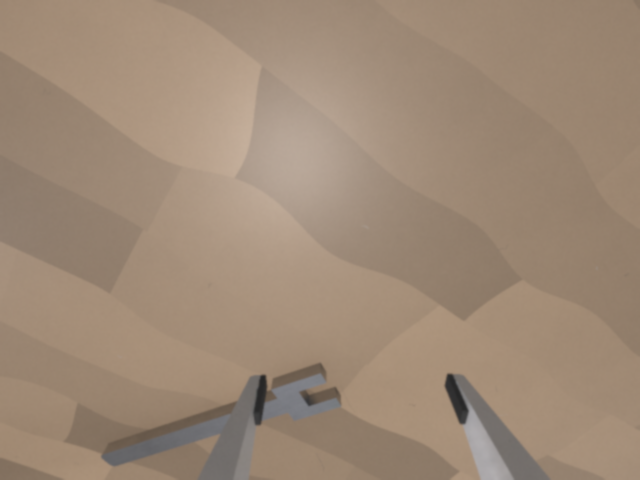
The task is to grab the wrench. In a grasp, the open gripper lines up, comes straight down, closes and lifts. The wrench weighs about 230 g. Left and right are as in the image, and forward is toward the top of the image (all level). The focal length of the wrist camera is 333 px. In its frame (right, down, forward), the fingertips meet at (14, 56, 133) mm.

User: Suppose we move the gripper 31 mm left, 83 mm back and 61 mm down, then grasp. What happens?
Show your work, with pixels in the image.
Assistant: Open fingertips: (241, 394) and (347, 393)
Their height above the table: 5 mm
Way in: clear.
The fingers overlap it by 4 mm from their tips.
Width at the pads: 41 mm
Once gripped, the pads press on it about 25° from head-on.
Weight: about 230 g
Center of mass: (222, 419), 59 mm horizontally from the middle of where it's gripped
The pads can hold that.
Answer: It's held firmly, and lifts cleanly.

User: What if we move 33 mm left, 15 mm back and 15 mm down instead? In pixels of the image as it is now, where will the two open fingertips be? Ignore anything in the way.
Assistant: (202, 377) and (357, 376)

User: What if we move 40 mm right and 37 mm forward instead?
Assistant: (374, 305) and (577, 304)

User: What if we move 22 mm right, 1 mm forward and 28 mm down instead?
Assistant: (321, 330) and (470, 329)

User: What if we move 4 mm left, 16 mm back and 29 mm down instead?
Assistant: (269, 355) and (412, 355)

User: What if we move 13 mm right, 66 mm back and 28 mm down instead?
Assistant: (305, 422) and (431, 422)

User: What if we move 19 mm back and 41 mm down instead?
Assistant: (280, 342) and (413, 341)
